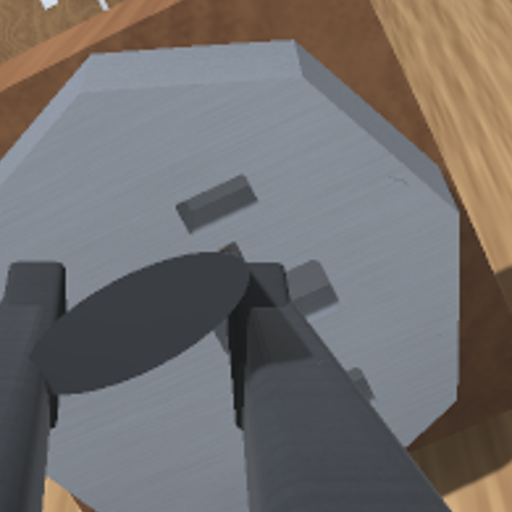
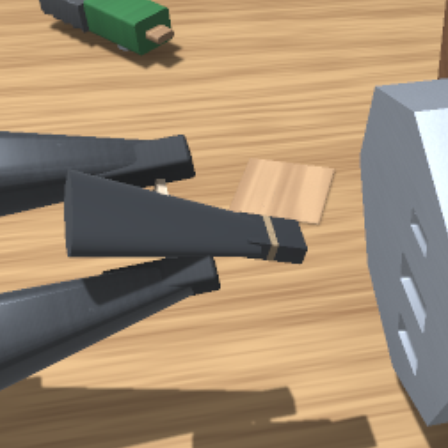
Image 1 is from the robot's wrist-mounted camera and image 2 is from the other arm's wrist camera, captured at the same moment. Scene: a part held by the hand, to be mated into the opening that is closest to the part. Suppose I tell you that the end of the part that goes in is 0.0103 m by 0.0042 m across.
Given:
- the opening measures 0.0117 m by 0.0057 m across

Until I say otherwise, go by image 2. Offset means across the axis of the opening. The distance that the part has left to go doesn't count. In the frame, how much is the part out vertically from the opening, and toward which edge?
2 mm, toward the top edge
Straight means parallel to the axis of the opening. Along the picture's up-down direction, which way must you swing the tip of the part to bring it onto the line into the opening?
Upward
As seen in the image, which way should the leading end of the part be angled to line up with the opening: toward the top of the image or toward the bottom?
top
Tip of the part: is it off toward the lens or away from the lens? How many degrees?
Away from the lens, 14°
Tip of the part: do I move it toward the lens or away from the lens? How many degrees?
Toward the lens, 14°
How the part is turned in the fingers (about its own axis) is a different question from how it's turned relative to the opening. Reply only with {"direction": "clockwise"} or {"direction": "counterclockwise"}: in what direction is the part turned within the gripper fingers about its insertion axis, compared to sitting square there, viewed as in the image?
{"direction": "counterclockwise"}
